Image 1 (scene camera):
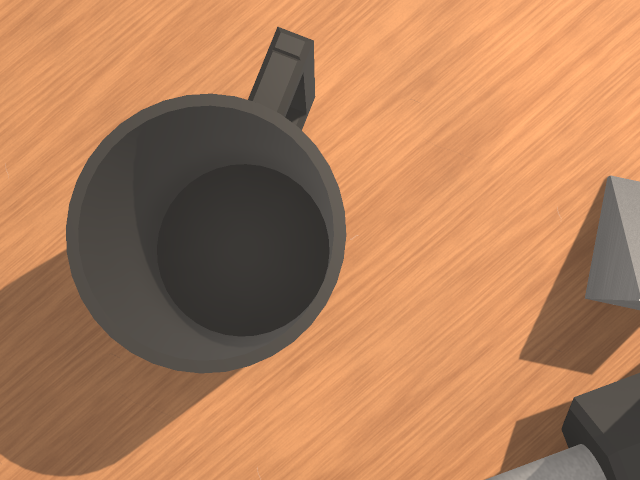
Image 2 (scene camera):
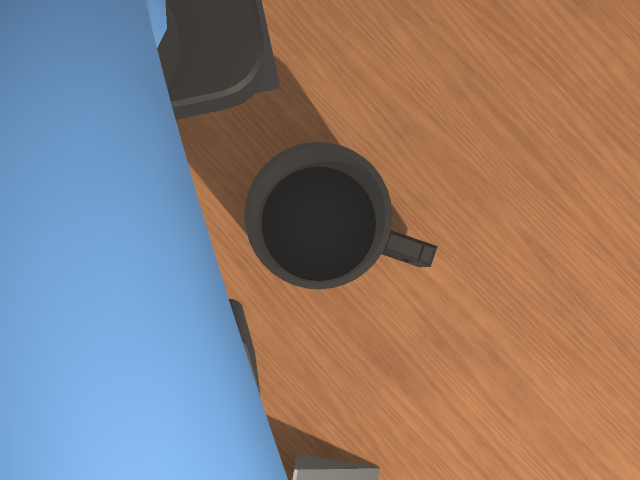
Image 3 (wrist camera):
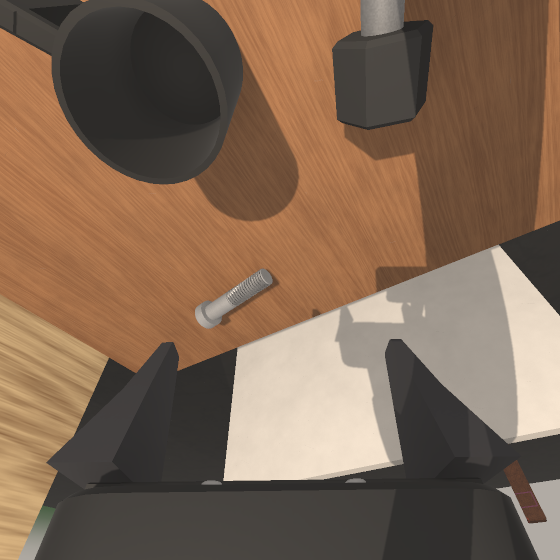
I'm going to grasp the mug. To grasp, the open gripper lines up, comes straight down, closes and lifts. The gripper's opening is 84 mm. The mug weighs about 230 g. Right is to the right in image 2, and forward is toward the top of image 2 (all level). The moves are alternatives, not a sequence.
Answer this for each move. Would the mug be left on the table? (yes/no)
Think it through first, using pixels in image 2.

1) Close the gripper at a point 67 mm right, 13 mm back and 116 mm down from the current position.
Open fingertips: (229, 167) and (376, 135)
Their height above the table: 74 mm
Way in: clear.
The fingers overlap it by 23 mm from their tips.
They meet a corner or a slope.
That's too steep for friction to hold.
Answer: yes

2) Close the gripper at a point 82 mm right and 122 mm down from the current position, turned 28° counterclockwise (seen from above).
Open fingertips: (271, 177) and (385, 82)
Their height above the table: 67 mm
Way in: a finger hits the mug at (260, 170).
Answer: yes

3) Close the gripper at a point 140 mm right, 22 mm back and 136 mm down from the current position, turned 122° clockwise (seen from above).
Open fingertips: (405, 239) and (453, 103)
Their height above the table: 53 mm
Way in: a finger hits the mug at (401, 240).
Answer: yes

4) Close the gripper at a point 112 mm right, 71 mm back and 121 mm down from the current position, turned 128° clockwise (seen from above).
Open fingertips: (351, 322) and (415, 187)
Their height above the table: 68 mm
Way in: clear.
The fingers overlap it by 29 mm from their tips.
Width at the pads: 23 mm
Once gripped, the pads press on it head-on.
Weight: about 230 g
Center of mass: (328, 224), 33 mm horizontally from the middle of where it's gripped
The pads can hold that.
Answer: no

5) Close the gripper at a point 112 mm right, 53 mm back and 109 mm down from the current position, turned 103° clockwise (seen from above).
Open fingertips: (383, 297) and (385, 145)
Their height above the table: 80 mm
Way in: clear.
The fingers overlap it by 17 mm from their tips.
They meet a corner or a slope.
That's too steep for friction to hold.
Answer: yes

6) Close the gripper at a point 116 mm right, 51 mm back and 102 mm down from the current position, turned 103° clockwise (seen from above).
Open fingertips: (391, 296) and (393, 142)
Their height above the table: 87 mm
Way in: clear.
The fingers overlap it by 10 mm from their tips.
They meet a corner or a slope.
That's too steep for friction to hold.
Answer: yes

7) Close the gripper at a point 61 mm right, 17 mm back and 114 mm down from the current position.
Open fingertips: (218, 174) and (365, 142)
Their height above the table: 75 mm
Way in: clear.
The fingers overlap it by 22 mm from their tips.
They meet a corner or a slope.
That's too steep for friction to hold.
Answer: yes
